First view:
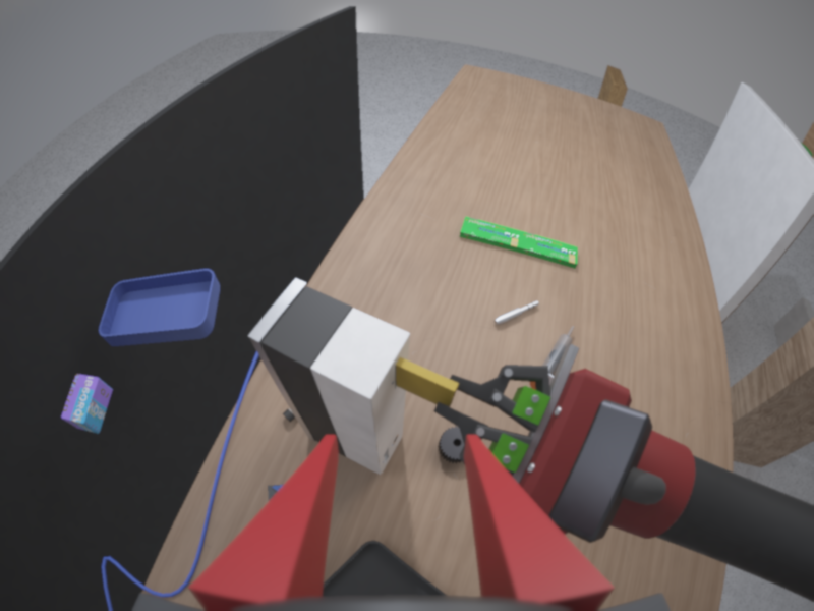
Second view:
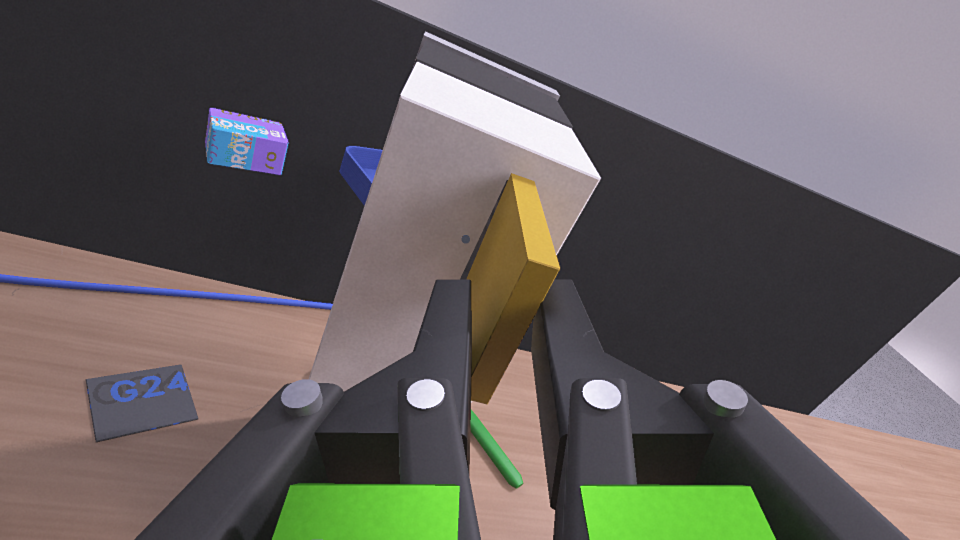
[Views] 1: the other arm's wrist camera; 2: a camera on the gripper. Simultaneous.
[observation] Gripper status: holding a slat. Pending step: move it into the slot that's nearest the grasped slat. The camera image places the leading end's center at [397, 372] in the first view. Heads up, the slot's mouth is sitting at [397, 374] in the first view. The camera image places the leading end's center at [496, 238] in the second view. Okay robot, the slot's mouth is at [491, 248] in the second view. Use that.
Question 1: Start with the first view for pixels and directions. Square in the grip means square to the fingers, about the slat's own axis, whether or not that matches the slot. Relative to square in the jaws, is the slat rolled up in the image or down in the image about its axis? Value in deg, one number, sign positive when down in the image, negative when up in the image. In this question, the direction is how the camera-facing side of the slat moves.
-20
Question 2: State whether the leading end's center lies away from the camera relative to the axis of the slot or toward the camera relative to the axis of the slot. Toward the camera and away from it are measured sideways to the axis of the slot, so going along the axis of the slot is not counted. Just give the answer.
toward
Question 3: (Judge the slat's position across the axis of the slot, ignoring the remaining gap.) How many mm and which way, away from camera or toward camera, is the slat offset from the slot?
2.7 mm toward the camera.
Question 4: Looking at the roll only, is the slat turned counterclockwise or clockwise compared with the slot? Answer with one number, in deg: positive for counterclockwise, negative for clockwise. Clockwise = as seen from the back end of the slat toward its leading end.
3
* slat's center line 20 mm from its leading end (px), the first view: [428, 386]
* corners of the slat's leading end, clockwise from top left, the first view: [399, 356], [399, 378], [395, 385], [395, 364]
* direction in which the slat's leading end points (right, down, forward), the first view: [-0.89, -0.38, 0.25]
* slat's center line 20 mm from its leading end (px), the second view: [500, 286]
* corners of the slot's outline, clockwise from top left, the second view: [506, 179], [537, 191], [478, 306], [451, 297]
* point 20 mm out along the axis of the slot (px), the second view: [495, 297]
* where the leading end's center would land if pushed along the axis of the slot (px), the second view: [496, 237]
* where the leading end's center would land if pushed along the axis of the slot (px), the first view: [397, 372]
